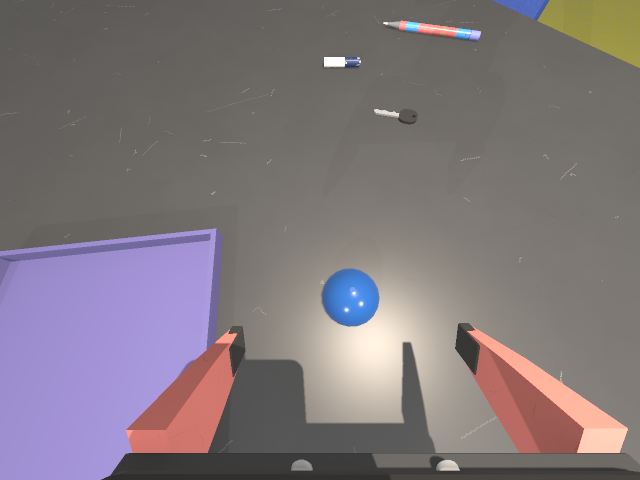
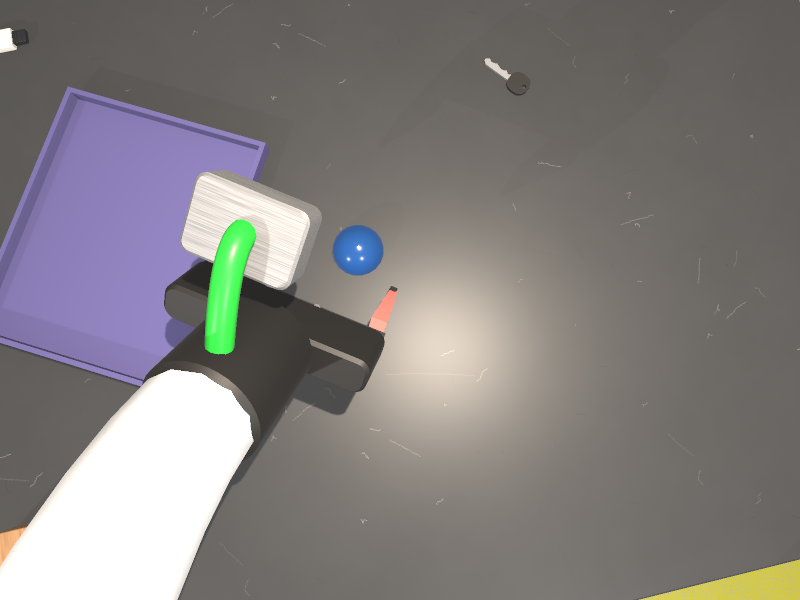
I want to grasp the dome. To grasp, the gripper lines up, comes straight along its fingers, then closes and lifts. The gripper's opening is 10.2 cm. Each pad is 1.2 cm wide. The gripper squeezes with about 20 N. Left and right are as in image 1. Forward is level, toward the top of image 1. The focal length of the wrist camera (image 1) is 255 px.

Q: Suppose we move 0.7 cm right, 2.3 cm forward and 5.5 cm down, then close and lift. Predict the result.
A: It slips out of the fingers as they lift.
